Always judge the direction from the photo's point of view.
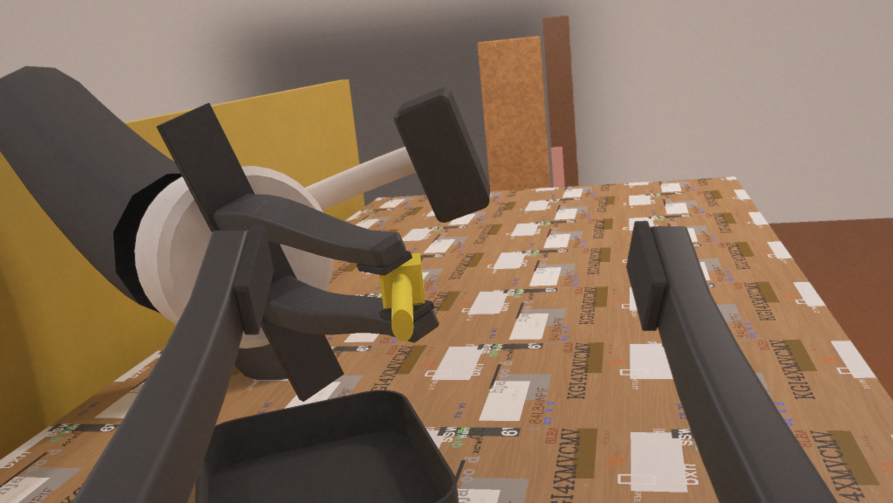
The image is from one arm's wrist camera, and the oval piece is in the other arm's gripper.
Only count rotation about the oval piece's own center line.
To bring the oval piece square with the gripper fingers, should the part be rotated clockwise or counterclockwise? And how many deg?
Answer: counterclockwise, 16°
